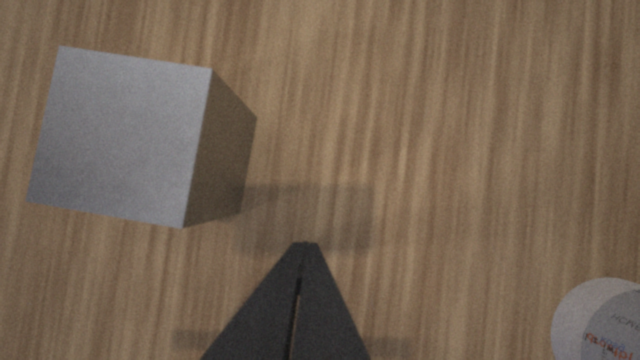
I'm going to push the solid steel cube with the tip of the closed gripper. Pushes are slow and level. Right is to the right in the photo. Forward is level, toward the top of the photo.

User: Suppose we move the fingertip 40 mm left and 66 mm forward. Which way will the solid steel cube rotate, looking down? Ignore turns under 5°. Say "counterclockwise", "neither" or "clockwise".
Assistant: counterclockwise
